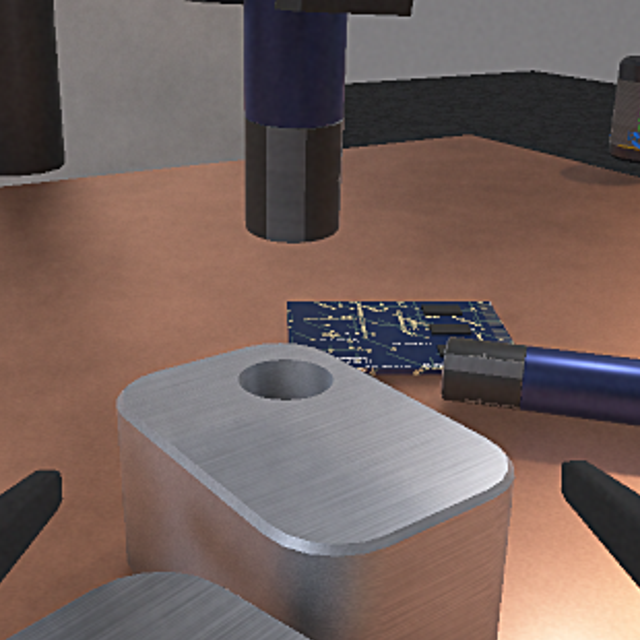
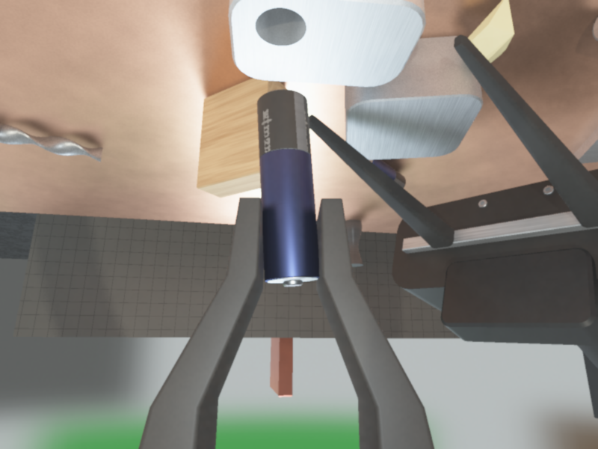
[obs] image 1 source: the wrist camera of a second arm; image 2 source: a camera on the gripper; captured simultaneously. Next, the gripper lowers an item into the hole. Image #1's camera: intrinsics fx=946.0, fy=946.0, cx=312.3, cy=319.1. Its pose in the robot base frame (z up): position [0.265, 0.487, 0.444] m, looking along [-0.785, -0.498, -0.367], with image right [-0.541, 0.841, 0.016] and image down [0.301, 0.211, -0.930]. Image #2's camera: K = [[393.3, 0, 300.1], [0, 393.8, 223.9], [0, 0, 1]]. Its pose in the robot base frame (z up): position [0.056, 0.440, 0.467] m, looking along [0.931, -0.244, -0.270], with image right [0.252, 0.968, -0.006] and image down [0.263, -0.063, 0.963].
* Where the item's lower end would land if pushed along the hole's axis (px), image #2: (283, 27)
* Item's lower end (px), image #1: (292, 227)
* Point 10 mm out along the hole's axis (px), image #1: (286, 321)
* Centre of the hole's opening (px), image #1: (285, 378)
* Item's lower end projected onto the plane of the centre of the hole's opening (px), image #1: (291, 380)
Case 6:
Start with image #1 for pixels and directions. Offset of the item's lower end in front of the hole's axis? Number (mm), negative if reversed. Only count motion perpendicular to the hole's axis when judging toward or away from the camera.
+0.4
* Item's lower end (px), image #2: (282, 102)
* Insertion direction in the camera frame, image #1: [-0.02, 0.93, 0.37]
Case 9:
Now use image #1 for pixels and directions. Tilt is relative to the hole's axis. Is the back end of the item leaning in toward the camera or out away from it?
toward
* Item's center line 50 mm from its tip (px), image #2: (292, 280)
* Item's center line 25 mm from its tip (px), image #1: (294, 59)
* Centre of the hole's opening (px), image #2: (280, 28)
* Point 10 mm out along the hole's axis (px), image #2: (280, 56)
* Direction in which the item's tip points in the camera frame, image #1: [-0.02, 0.89, 0.45]
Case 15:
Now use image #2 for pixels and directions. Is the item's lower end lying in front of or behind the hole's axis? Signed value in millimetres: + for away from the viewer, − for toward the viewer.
-0.4
